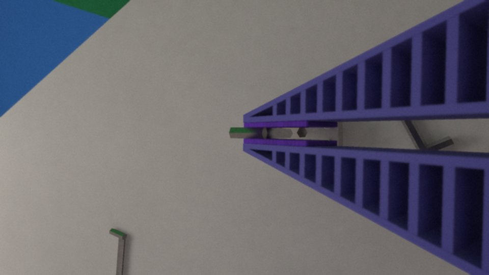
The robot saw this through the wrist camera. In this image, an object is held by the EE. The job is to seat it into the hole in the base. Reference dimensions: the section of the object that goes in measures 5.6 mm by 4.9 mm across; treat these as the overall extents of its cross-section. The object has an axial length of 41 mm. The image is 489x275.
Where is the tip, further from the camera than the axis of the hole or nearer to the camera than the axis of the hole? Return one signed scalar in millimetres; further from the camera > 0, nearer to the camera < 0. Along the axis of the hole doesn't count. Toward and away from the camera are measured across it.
+3.5
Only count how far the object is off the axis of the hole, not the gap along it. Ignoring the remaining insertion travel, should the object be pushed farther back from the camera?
No.
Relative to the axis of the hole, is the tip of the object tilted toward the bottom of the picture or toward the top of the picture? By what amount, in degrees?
Down, 4 degrees
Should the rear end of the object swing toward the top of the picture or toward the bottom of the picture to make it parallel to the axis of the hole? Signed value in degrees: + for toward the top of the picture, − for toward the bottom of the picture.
-4
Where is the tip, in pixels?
x=288, y=133
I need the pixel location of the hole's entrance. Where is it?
x=302, y=132
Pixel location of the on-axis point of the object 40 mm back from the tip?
x=256, y=133
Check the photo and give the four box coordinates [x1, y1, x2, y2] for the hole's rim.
[297, 127, 307, 137]
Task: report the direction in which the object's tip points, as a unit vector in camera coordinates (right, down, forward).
[0.46, -0.01, 0.89]
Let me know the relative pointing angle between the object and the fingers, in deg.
64 degrees
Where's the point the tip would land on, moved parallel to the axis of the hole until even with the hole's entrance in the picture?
x=296, y=132
